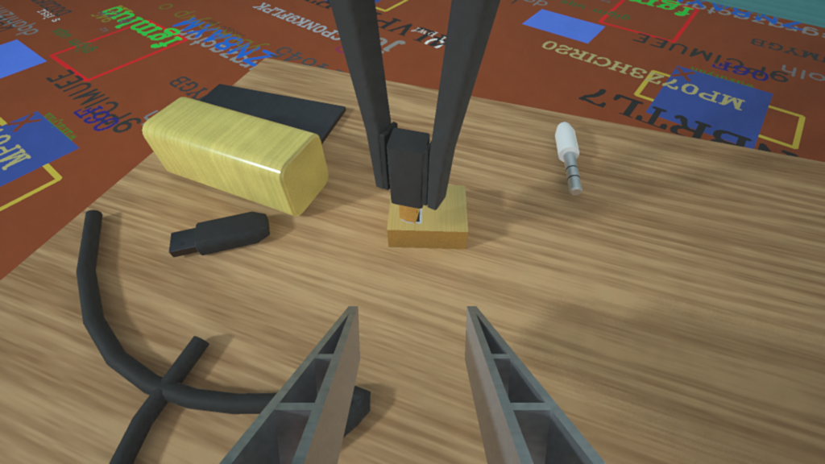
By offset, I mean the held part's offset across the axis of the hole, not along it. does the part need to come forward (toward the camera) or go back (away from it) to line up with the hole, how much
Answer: back, 8.7 mm
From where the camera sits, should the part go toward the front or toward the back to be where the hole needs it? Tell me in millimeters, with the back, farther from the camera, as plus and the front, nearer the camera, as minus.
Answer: +8.7 mm
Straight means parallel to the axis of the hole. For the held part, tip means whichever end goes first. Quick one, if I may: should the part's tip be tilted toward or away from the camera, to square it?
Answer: Toward
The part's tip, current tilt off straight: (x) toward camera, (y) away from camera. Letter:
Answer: y
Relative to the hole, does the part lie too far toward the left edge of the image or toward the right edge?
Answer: It lies too far toward the left edge.
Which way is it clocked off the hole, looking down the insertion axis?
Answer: Clockwise
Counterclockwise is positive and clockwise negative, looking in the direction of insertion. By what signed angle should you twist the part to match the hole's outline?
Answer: +11°
